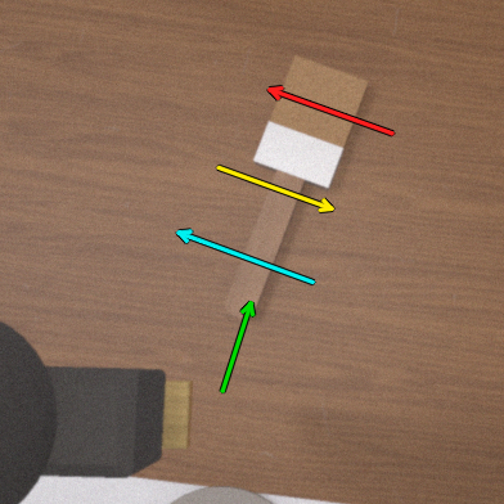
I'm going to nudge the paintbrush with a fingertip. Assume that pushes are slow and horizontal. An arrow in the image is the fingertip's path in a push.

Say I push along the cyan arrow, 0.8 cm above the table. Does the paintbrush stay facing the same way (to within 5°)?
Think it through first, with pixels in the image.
The push goes from [312, 282] to [179, 232].
In the image, it goes mostly left.
The center of mass is at [294, 168].
The push's line passes below the center of mass.
Pushing left, below the center of mass, turns it clockwise.
Answer: No.
